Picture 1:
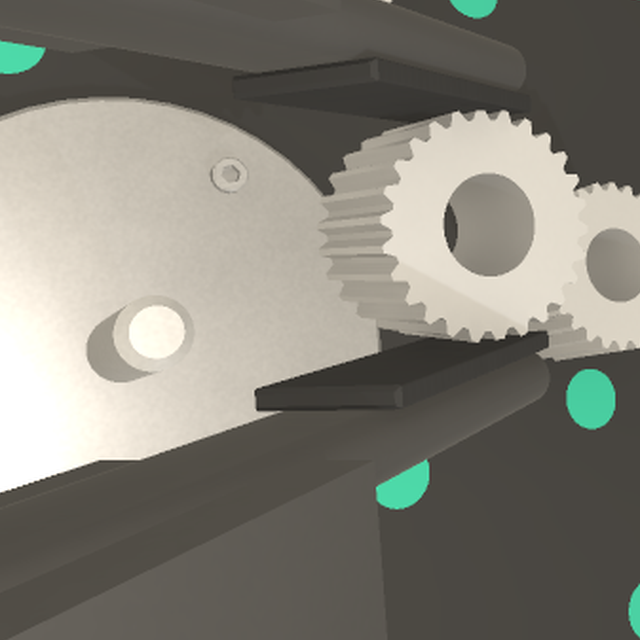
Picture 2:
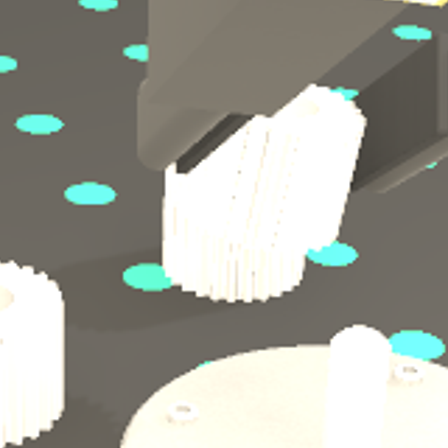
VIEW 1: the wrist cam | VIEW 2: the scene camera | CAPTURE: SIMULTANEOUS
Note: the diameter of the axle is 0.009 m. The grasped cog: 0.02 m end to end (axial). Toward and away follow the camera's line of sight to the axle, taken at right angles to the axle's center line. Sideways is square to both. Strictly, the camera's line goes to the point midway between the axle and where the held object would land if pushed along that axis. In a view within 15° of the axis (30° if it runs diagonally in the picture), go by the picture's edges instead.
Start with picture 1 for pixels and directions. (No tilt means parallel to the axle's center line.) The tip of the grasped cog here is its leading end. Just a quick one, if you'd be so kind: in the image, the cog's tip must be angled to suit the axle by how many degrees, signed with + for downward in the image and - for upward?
+8.1°
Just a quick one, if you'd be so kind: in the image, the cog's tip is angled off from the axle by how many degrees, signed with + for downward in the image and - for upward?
-8.1°
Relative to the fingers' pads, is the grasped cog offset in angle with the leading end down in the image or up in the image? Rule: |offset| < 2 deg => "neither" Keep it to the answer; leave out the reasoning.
neither
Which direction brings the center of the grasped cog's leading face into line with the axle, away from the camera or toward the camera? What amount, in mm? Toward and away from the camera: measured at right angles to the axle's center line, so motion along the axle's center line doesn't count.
Toward, 33.1 mm
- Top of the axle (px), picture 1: [157, 331]
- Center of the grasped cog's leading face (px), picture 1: [416, 230]
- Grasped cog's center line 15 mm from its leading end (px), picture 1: [471, 226]
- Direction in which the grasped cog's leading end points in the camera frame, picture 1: [-0.55, 0.05, 0.83]
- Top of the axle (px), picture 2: [361, 336]
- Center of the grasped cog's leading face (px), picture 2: [256, 215]
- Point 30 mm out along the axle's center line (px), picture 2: [381, 150]
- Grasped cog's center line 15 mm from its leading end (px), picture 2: [276, 129]
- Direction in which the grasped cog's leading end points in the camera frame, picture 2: [-0.23, 0.85, 0.48]
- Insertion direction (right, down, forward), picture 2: [-0.09, 0.85, 0.52]
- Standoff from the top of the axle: 5.0 mm
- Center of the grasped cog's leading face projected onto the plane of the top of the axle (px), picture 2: [254, 242]
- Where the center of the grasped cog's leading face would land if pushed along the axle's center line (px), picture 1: [401, 237]
